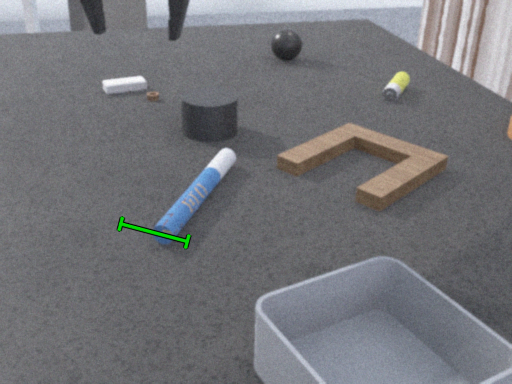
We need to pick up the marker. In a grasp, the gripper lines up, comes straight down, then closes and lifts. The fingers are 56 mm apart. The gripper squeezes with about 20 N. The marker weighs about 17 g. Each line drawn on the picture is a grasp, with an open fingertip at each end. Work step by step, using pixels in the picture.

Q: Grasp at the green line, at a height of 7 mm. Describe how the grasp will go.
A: Open fingertips: (120, 223) and (187, 241)
Way in: clear.
The fingers overlap it by 9 mm from their tips.
Width at the pads: 15 mm
Once gripped, the pads press on it head-on.
Weight: about 17 g
Center of mass: (198, 191), 68 mm horizontally from the middle of where it's gripped
The pads can hold that.
Answer: It's held firmly, and lifts cleanly.
